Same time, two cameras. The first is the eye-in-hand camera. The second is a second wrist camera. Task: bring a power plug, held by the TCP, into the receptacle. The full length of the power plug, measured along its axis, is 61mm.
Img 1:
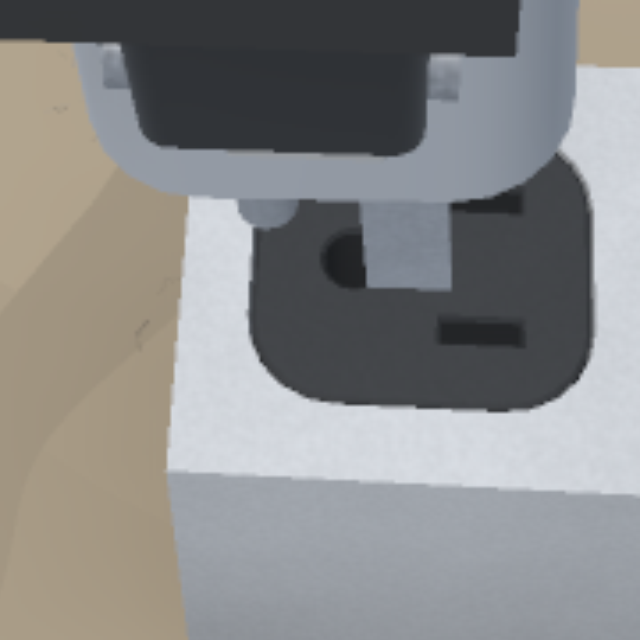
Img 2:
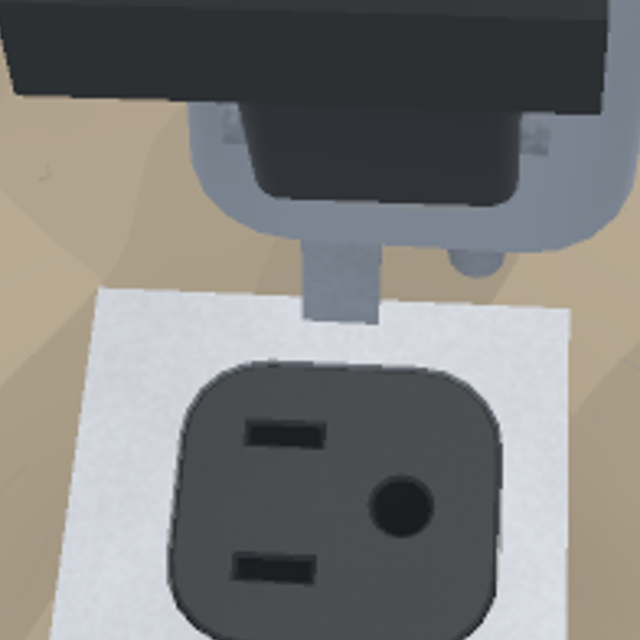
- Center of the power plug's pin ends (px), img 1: [344, 205]
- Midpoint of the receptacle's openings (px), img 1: [422, 261]
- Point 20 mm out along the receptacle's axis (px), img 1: [426, 144]
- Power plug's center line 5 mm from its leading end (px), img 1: [341, 173]
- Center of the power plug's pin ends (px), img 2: [406, 251]
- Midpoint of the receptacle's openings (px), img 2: [336, 502]
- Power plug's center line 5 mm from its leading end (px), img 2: [407, 221]
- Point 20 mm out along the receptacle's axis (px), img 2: [327, 403]
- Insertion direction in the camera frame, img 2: [0.05, 0.63, 0.77]
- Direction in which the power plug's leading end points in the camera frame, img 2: [0.01, 0.63, 0.78]
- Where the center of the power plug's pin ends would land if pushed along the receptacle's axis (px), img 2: [410, 400]
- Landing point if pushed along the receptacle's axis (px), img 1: [345, 367]

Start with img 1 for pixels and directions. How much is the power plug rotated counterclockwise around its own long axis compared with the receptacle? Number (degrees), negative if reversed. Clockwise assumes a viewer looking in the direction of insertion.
0

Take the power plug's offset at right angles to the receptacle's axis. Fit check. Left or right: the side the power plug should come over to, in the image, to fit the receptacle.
Right

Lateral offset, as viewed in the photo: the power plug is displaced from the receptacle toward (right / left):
Left

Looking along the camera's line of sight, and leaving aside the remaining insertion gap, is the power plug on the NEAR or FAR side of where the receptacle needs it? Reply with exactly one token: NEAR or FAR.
NEAR

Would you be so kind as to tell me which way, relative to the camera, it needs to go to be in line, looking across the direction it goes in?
Away from the camera

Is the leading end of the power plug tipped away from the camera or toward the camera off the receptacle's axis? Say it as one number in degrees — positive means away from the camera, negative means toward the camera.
0

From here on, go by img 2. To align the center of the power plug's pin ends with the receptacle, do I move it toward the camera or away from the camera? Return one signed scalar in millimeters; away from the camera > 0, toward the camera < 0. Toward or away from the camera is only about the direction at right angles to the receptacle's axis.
-9.5

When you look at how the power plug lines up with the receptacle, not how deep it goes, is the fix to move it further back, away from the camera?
No

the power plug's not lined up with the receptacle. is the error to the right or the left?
to the right

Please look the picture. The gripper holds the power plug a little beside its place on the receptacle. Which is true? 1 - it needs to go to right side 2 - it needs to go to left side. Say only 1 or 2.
2
